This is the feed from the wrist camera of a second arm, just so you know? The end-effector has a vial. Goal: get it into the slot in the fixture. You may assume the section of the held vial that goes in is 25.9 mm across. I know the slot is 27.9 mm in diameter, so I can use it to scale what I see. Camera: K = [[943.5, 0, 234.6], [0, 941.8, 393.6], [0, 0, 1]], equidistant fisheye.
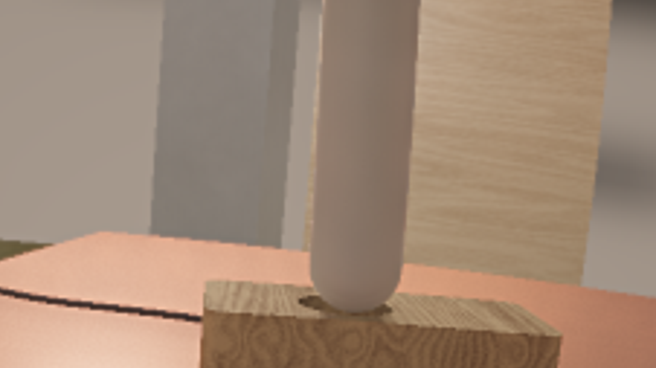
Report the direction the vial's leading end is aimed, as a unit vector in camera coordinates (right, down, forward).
[-0.04, 0.95, 0.30]

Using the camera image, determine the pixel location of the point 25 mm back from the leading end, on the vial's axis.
(358, 221)

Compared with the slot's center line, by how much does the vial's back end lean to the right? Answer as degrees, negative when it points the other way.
-1

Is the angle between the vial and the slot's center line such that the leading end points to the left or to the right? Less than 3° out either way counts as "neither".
neither

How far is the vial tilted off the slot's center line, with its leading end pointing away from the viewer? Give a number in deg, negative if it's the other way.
1

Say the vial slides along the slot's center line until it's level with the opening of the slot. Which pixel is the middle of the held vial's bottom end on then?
(352, 311)

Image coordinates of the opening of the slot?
(345, 305)

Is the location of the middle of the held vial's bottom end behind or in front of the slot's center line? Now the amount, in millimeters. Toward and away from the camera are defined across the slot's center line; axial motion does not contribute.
Hard to tell from this view: somewhere between 11.0 mm in front and 8.0 mm behind. I'd look again from closer, or from another side.

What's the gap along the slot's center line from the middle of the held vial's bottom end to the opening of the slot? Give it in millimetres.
0.2 mm
